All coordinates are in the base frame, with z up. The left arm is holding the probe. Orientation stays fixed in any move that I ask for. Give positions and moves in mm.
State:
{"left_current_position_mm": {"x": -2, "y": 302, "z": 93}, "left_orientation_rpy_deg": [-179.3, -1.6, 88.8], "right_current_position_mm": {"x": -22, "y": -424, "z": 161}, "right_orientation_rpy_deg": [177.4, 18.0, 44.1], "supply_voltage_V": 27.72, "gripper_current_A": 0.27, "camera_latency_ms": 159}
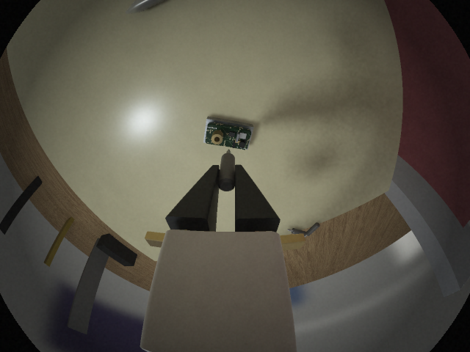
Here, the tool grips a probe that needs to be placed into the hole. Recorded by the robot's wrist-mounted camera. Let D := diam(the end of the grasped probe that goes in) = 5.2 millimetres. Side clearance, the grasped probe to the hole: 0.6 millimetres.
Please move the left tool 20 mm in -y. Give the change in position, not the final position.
{"x": 0, "y": -20, "z": 0}
